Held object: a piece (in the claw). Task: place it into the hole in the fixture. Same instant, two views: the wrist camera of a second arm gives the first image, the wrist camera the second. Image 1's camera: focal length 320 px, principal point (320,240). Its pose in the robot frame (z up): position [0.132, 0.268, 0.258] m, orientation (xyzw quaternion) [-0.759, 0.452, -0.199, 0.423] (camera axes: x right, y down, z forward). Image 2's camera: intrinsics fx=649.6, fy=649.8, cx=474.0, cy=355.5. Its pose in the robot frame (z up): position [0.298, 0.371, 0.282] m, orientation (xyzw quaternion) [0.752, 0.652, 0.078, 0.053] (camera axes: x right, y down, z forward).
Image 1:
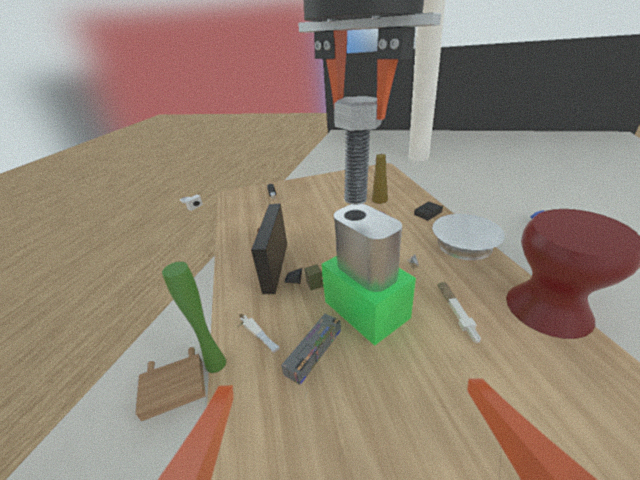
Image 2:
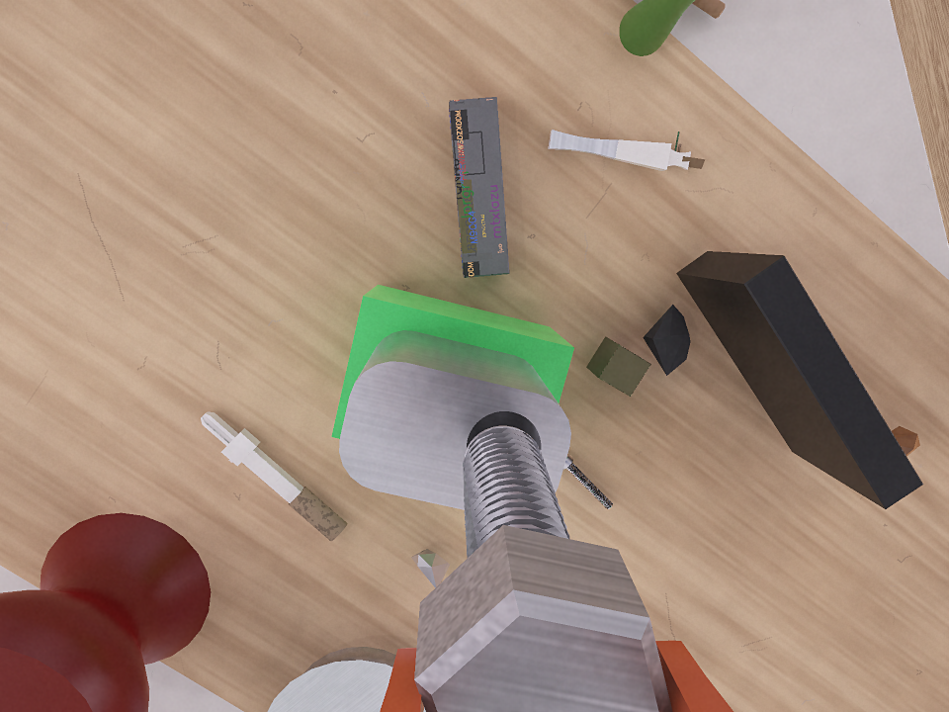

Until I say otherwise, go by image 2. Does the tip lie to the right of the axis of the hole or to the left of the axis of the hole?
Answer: left

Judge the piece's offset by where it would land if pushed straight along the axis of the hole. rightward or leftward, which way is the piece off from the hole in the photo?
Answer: leftward

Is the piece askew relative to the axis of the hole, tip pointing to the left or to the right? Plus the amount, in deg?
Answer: right, 2°

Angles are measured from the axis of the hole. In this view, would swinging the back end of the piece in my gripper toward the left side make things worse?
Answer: Yes

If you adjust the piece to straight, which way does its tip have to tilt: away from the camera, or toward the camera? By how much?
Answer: Away from the camera, 4 degrees

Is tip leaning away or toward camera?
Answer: toward

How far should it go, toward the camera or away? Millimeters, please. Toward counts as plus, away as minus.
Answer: -2.4 mm
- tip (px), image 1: (355,200)
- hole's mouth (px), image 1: (355,215)
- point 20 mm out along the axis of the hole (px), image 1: (354,195)
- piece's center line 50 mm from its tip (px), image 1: (357,141)
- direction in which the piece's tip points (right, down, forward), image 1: [0.03, 0.85, 0.52]
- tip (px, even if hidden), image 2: (502,461)
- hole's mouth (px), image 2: (503,447)
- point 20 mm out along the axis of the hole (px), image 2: (511,473)
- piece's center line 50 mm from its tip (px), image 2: (524,578)
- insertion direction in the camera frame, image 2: [-0.05, -0.18, 0.98]
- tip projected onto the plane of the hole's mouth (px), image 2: (496,441)
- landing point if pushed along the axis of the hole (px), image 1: (355,216)

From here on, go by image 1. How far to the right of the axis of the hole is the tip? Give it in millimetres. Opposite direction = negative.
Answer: 0.5
